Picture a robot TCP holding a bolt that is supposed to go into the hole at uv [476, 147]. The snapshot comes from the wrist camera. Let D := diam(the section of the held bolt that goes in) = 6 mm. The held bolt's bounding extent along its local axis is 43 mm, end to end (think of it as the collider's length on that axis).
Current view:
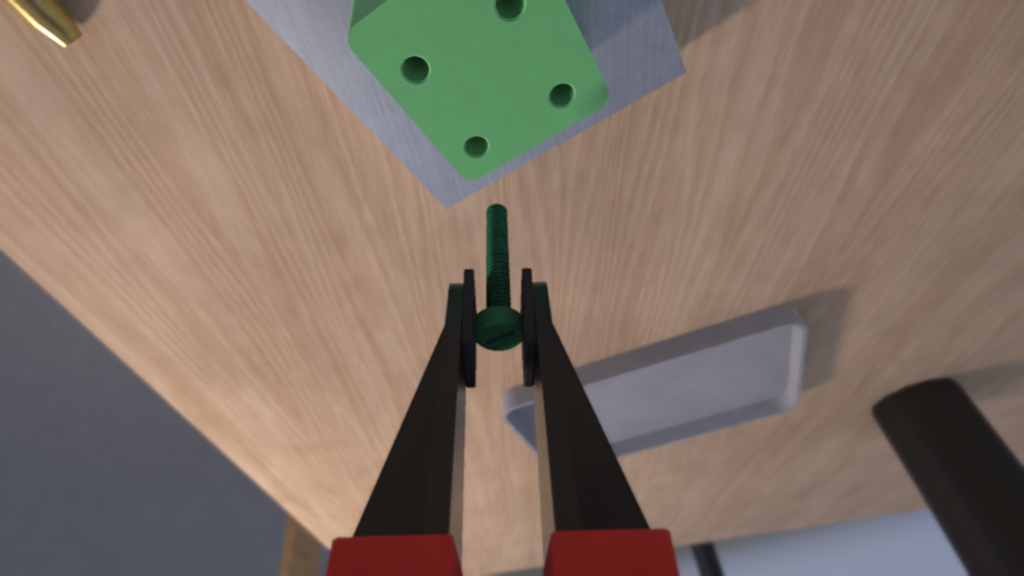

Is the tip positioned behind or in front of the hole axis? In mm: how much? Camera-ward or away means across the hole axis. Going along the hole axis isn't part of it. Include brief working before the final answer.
Tip at (496, 211), hole at (476, 147)
Gap along the axis ≈ 16.9 mm
Pushed straight in, it lands at (490, 173)
Its miss has a component of 28.4 px away from the viewer
Scale that way ≈ 2.86 px/mm
Offset = 28.4 / 2.86 = 9.9 mm
Answer: 9.9 mm behind
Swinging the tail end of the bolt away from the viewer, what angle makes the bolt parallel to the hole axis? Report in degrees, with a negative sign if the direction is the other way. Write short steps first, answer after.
Tip at (496, 211)
30 mm back along its center line: (498, 293)
If it were straight, that would be at (510, 293)
The difference has a component of 1.6 px toward the viewer
At about 2.66 px/mm, that's 1.6 / 2.66 = 0.6 mm
Its tail end leans asin(0.6 / 30) = 1° that way, so its tip points away from the viewer
Answer: 1
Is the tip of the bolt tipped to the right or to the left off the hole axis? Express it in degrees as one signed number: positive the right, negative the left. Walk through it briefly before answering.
Tip at (496, 211)
30 mm back along its center line: (498, 293)
If it were straight, that would be at (510, 293)
The difference has a component of 12.3 px to the left
At about 4.18 px/mm, that's 12.3 / 4.18 = 2.9 mm
Its tail end leans asin(2.9 / 30) = 6° that way, so its tip points to the right
Answer: 6
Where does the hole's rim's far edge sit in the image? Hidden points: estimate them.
(478, 156)
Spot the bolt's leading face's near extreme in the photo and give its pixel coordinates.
(495, 203)
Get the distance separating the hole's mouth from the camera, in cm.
15.3 cm
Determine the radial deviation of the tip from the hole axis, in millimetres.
10.3
